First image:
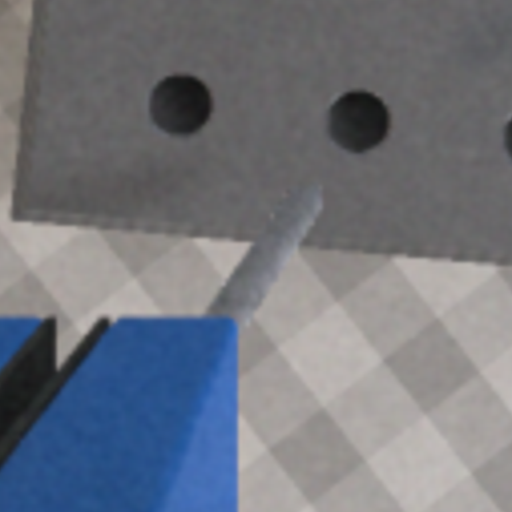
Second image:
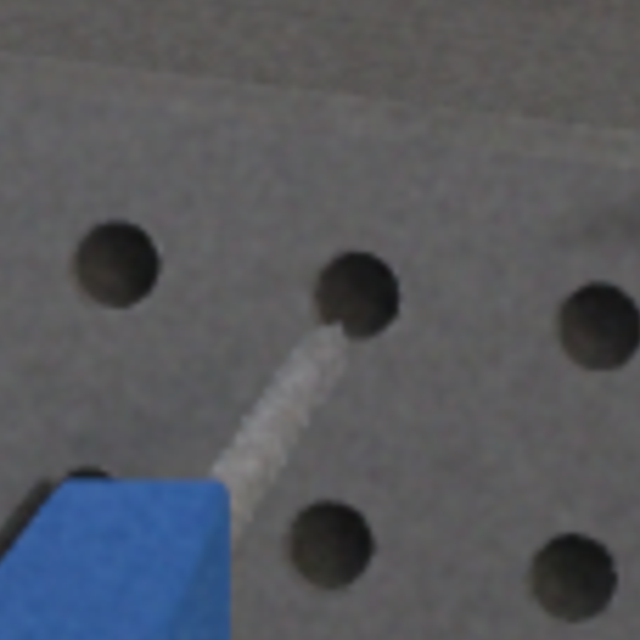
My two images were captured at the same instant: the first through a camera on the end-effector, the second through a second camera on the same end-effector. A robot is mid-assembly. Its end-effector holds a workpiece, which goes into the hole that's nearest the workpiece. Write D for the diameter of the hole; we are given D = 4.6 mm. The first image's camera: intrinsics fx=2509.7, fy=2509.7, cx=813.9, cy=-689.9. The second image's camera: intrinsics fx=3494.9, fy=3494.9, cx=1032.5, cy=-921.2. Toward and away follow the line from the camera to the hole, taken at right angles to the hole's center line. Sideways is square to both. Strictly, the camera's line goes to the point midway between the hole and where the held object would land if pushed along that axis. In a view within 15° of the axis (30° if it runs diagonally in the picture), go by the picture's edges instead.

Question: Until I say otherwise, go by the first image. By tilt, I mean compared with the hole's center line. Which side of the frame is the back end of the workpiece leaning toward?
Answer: Left

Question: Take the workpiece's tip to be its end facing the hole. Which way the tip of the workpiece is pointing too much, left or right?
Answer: It points too much to the right.

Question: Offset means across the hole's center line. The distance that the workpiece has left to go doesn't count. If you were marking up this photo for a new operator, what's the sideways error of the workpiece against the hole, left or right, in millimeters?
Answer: Left, 0.8 mm

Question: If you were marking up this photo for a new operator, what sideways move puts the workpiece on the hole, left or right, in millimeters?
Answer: Right, 0.8 mm

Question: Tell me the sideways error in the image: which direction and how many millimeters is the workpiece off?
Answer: Left, 0.8 mm

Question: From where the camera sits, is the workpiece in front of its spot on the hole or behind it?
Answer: behind
